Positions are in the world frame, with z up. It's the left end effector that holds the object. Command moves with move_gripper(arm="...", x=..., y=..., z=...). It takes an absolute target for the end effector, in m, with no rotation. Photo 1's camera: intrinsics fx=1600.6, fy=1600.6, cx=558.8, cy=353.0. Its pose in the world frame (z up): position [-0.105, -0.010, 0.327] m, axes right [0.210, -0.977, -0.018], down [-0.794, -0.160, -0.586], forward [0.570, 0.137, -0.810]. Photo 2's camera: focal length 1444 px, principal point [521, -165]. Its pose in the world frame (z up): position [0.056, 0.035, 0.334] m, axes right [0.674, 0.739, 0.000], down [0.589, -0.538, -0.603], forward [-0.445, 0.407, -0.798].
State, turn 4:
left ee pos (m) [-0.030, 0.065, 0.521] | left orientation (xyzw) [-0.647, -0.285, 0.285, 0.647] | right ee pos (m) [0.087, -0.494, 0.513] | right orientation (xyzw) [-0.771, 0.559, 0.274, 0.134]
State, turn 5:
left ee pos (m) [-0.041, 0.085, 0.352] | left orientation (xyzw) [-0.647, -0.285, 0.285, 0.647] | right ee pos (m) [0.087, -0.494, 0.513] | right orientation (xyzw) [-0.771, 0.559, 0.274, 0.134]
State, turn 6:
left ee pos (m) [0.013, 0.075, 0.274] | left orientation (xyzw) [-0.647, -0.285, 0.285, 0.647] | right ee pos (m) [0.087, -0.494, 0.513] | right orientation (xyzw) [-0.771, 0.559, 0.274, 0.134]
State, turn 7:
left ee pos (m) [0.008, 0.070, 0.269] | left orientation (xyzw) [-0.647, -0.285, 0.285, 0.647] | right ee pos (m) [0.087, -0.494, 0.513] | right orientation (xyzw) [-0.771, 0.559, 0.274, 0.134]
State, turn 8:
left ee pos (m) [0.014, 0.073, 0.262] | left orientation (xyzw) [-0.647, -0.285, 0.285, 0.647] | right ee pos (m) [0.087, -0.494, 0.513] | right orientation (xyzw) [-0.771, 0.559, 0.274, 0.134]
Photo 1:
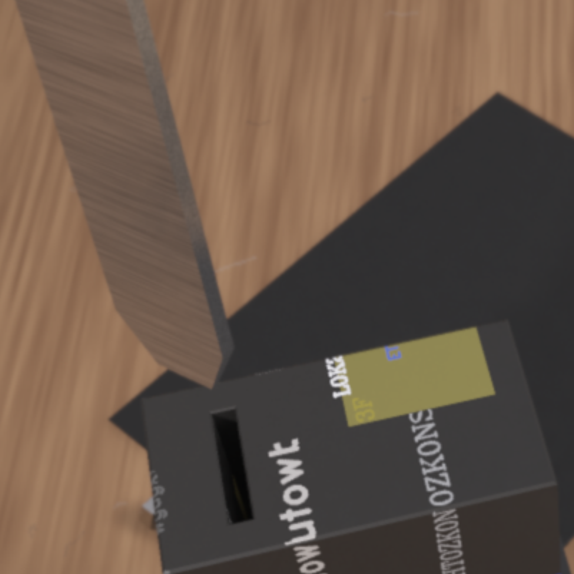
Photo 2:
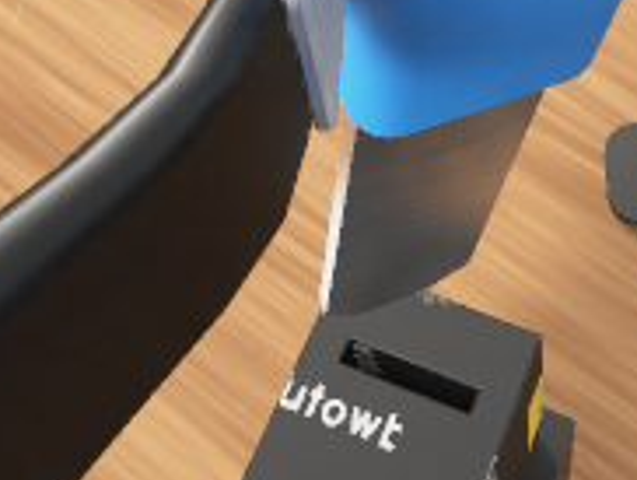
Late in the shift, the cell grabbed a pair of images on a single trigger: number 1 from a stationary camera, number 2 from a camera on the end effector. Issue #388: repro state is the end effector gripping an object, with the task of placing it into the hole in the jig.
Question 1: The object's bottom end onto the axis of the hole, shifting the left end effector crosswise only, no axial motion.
move_gripper(arm="left", x=0.016, y=0.072, z=0.262)

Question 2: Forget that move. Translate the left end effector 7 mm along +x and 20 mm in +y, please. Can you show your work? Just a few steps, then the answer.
Now at [0.014, 0.073, 0.262]
Move by [0.007, 0.020, 0.000]
x: 0.014 + 0.007 = 0.021
y: 0.073 + 0.020 = 0.093
z: 0.262 + 0.000 = 0.262
Answer: move_gripper(arm="left", x=0.021, y=0.093, z=0.262)

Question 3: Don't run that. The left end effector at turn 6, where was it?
[0.013, 0.075, 0.274]
